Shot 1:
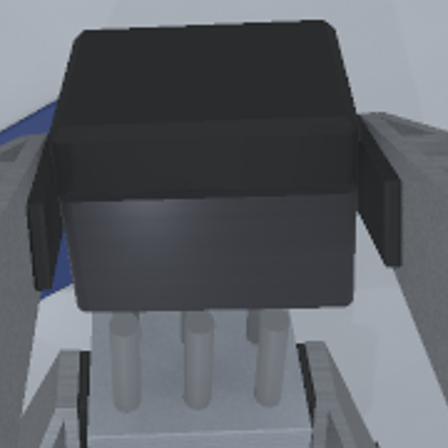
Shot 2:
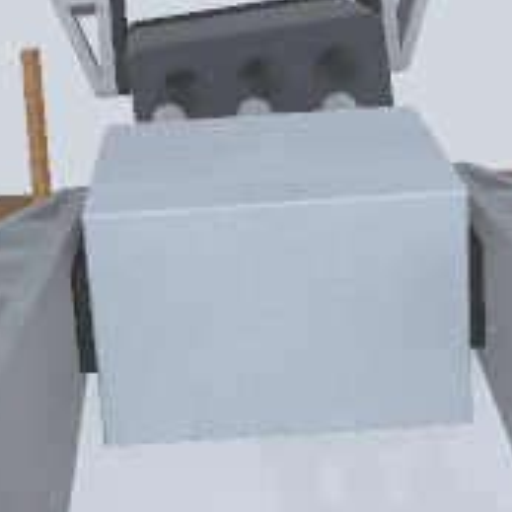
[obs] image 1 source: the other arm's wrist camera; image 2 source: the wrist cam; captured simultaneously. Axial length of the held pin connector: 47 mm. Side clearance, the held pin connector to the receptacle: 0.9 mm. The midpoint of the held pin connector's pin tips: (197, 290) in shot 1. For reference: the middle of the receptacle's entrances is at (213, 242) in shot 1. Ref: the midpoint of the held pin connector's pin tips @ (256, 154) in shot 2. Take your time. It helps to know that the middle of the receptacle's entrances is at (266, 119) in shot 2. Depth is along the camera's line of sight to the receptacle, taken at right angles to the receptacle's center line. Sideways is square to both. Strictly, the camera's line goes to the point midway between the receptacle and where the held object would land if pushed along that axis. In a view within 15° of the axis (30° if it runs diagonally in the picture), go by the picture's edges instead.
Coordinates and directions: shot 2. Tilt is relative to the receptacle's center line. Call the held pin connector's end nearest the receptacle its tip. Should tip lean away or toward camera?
away
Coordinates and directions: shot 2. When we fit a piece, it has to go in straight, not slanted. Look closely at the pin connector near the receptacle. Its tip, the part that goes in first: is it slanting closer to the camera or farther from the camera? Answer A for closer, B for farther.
A
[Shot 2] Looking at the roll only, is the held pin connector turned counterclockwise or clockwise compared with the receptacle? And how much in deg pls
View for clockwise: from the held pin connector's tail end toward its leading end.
clockwise, 4°
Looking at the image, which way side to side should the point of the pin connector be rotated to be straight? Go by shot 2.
Left
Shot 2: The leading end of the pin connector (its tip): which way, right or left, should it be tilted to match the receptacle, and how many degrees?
Left, 5°
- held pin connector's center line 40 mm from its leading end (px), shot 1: (193, 433)
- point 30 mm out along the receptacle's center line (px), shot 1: (222, 373)
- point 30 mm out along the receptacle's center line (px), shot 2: (297, 176)
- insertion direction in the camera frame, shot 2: [-0.07, -0.13, 0.99]
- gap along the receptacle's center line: 12 mm
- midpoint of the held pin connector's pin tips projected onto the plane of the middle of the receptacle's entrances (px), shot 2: (247, 133)
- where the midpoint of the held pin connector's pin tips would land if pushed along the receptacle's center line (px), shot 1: (192, 235)
